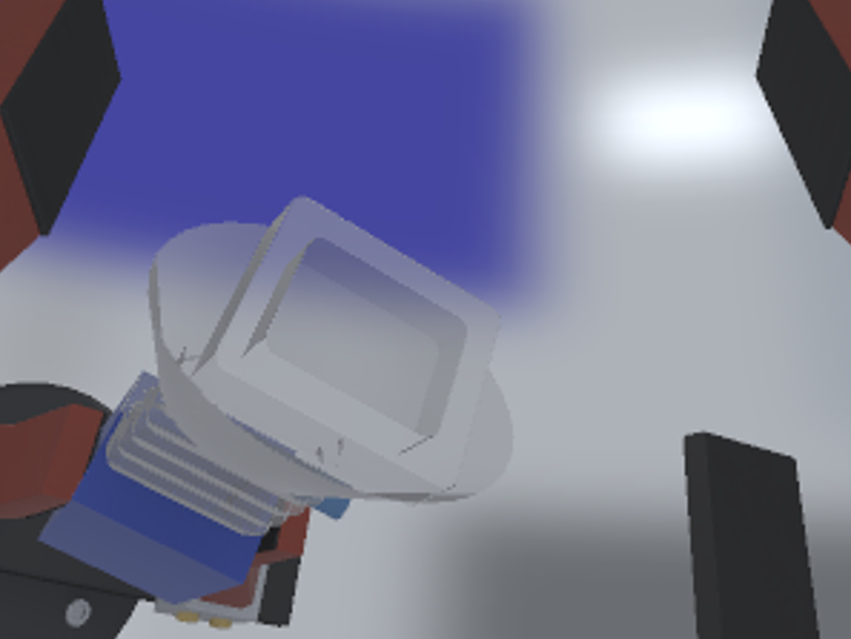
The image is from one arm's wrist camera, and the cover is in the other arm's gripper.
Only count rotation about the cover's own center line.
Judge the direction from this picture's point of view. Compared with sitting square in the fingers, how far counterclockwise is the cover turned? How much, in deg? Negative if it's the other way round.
-14
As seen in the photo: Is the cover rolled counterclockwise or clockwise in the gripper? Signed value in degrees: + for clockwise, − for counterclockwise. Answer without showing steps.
14
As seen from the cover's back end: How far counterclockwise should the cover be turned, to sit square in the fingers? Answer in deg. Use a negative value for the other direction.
-14
